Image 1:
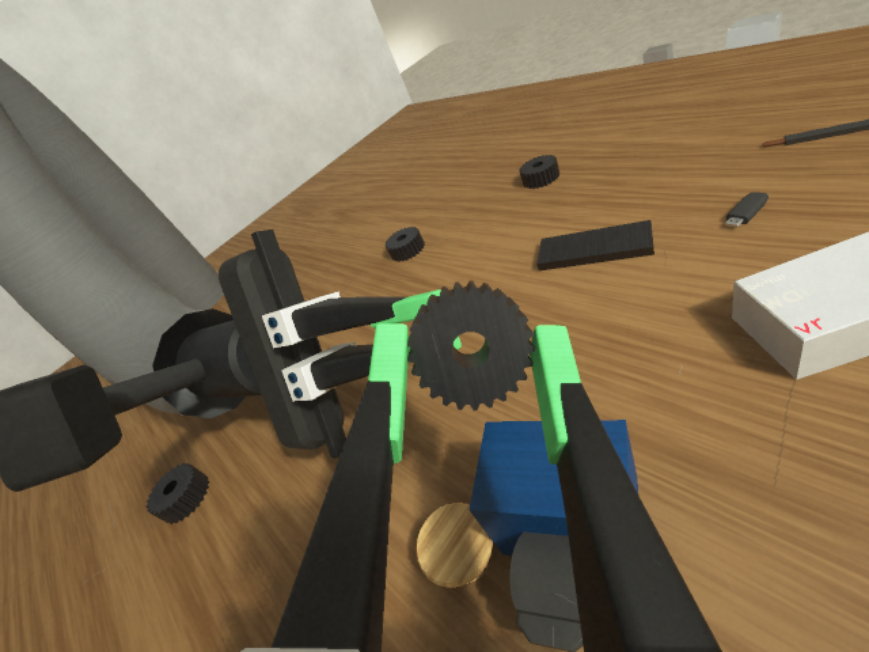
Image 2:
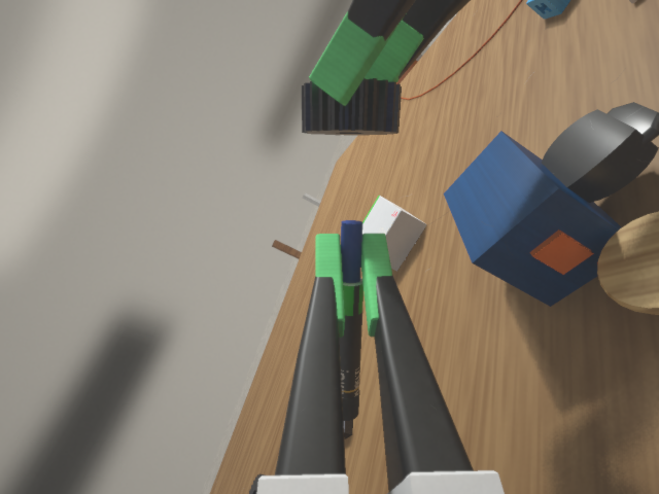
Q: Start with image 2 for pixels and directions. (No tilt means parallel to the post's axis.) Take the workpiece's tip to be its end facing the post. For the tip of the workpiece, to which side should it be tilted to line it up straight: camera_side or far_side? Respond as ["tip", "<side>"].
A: ["tip", "camera_side"]
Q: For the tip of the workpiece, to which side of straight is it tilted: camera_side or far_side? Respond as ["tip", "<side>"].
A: ["tip", "far_side"]
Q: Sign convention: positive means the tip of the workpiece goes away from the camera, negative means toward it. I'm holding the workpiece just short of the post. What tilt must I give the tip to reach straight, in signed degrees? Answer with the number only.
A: -2
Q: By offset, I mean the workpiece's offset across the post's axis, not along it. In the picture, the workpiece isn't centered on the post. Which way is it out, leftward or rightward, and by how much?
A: Leftward, 2 mm
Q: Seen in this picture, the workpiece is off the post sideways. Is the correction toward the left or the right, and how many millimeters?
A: Toward the right, 2 mm
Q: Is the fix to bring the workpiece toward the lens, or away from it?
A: Toward the lens, 12 mm.
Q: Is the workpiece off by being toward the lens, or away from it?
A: Away from the lens, 12 mm.
